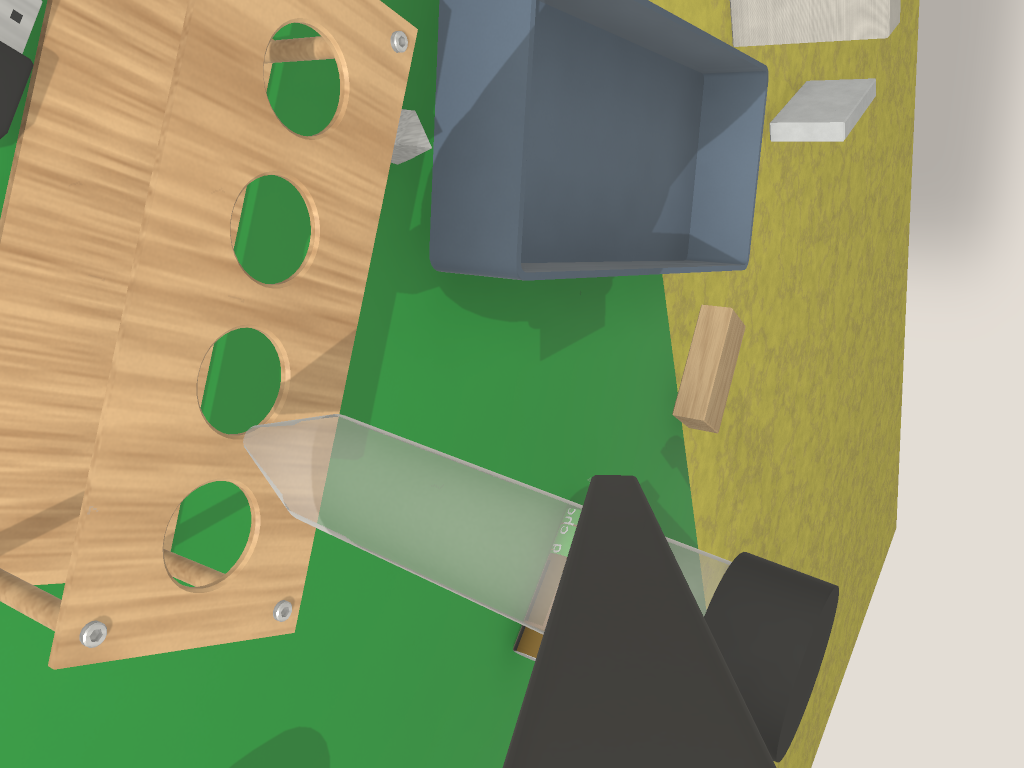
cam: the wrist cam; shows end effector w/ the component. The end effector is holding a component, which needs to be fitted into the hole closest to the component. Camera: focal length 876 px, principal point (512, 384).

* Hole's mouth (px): (245, 382)
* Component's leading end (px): (253, 438)
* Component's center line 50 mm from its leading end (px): (474, 531)
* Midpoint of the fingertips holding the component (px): (611, 569)
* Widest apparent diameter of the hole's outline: 109 px
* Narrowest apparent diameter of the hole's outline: 86 px
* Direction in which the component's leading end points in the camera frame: [-0.84, -0.26, 0.48]
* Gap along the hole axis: 8.8 mm
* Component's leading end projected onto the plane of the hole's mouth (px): (222, 429)
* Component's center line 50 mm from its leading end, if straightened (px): (470, 497)
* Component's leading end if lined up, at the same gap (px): (276, 389)
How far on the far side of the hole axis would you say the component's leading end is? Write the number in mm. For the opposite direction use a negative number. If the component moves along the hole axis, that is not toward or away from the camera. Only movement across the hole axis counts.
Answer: -2.3
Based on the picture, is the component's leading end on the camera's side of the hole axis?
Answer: Yes
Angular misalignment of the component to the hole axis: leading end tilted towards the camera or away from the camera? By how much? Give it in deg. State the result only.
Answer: Towards, 5°
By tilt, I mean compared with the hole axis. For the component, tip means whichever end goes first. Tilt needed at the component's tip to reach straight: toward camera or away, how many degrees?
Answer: Away, 5°
